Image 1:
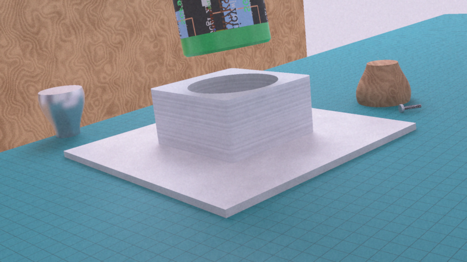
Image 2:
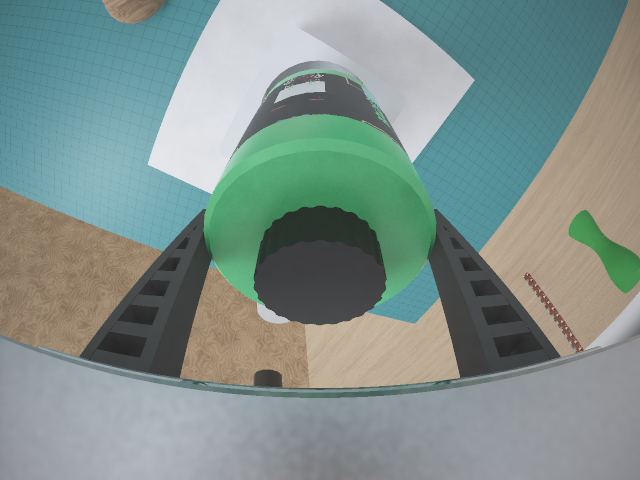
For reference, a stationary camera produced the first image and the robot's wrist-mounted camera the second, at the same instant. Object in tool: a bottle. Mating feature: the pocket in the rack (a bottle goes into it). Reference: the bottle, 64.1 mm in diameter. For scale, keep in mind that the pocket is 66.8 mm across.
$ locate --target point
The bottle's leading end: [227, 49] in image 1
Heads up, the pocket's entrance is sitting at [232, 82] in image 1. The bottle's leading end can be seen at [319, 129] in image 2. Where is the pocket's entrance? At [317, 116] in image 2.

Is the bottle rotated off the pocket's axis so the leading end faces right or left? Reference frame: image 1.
Right
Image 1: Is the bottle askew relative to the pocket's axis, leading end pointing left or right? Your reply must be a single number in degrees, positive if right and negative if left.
4.7
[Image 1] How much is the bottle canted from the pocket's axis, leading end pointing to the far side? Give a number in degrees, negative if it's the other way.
-6.8
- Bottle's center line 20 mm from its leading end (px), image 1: [222, 21]
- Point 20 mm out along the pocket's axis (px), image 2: [320, 124]
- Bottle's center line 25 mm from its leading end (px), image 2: [319, 149]
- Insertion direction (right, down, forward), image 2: [-0.09, -0.58, 0.81]
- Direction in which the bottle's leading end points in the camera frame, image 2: [0.00, -0.67, 0.74]
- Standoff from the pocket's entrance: 24.7 mm
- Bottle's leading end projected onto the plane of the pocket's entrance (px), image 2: [316, 118]
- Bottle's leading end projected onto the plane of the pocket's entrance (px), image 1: [231, 82]
